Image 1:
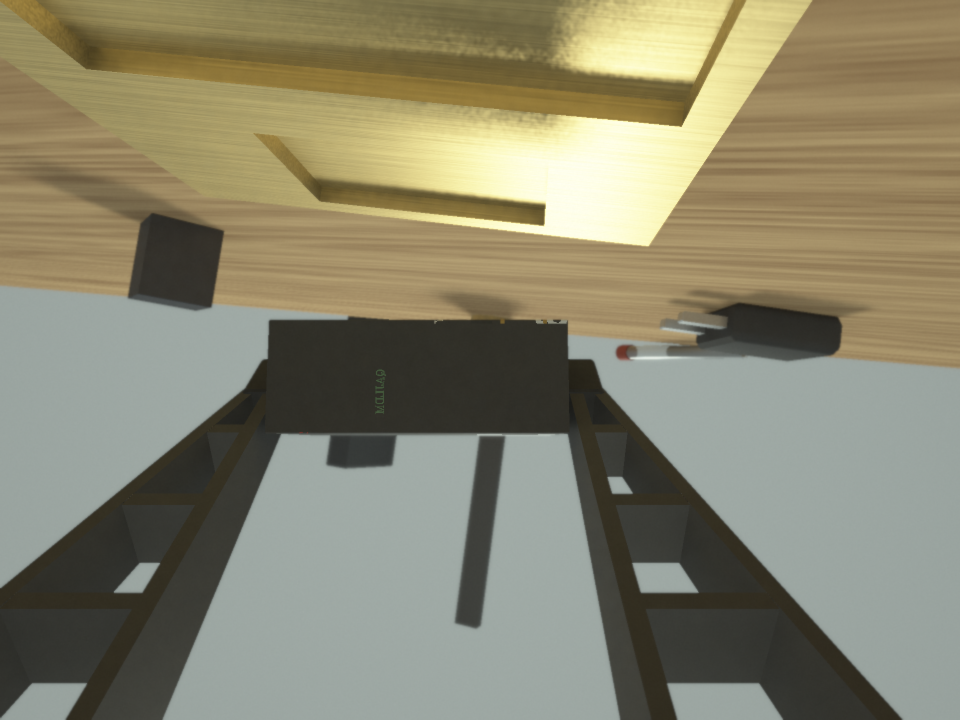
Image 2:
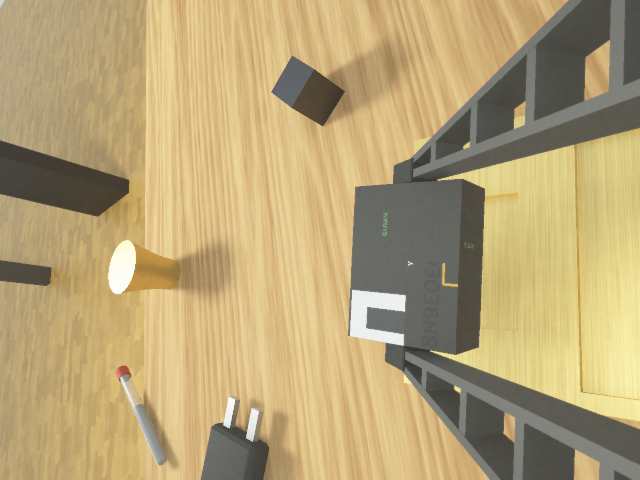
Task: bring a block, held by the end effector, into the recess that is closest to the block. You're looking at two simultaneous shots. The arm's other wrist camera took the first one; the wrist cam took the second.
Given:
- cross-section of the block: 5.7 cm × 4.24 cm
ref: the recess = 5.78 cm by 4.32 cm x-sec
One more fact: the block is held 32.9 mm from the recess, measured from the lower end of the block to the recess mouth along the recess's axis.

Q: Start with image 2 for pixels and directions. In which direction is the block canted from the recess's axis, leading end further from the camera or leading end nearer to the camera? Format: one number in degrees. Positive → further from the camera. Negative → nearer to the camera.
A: 4
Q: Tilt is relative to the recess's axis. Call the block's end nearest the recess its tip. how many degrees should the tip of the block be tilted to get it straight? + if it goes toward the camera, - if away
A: +4°
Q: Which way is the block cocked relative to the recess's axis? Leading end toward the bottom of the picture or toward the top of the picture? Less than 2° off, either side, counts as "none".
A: up
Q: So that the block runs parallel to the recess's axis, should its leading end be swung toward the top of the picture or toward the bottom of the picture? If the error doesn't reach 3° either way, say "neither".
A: down
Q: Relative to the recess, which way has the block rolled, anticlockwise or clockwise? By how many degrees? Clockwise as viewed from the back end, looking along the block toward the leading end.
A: 4° clockwise
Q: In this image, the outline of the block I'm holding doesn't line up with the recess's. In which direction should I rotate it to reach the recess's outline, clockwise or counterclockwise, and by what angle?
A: Counterclockwise, 4°.
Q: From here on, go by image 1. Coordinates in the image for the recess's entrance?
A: (416, 185)
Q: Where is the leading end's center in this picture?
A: (426, 336)
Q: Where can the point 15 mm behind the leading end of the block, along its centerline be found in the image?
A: (426, 404)
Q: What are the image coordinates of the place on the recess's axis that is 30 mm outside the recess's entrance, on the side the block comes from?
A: (397, 318)
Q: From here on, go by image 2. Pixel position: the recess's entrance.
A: (467, 261)
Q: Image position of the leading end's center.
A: (427, 264)
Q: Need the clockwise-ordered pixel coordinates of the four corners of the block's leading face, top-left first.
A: (384, 194), (485, 188), (479, 347), (377, 330)
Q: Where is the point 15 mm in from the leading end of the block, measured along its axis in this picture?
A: (409, 263)
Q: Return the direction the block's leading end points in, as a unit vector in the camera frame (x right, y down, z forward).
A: [0.63, 0.06, 0.78]
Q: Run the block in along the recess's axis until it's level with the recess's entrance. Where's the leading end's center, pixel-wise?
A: (462, 276)
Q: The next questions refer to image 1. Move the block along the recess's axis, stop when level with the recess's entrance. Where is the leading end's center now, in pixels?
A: (446, 191)
